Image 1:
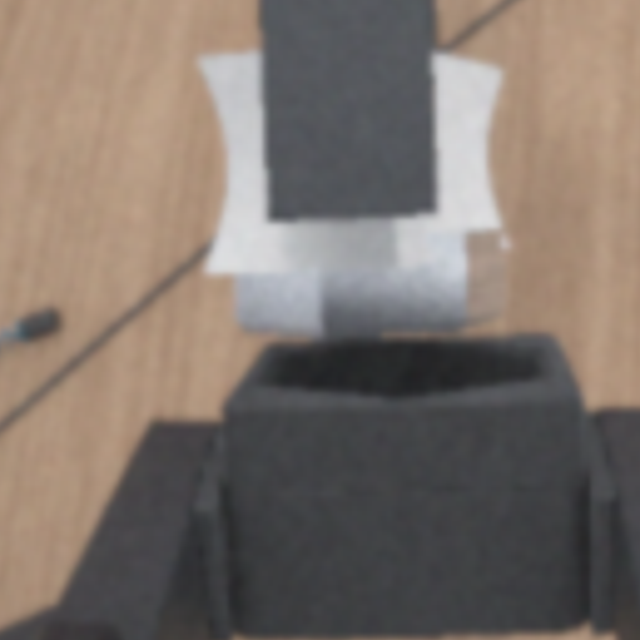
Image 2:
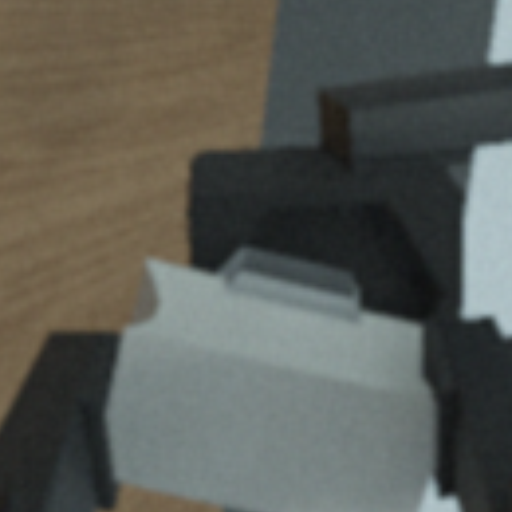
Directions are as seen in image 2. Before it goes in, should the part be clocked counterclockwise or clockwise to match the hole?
counterclockwise
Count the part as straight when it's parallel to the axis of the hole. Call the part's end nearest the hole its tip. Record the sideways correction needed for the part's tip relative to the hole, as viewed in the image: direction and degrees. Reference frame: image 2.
Left, 4°
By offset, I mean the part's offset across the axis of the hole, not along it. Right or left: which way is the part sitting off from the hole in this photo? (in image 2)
left
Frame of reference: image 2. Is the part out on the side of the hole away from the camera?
Yes
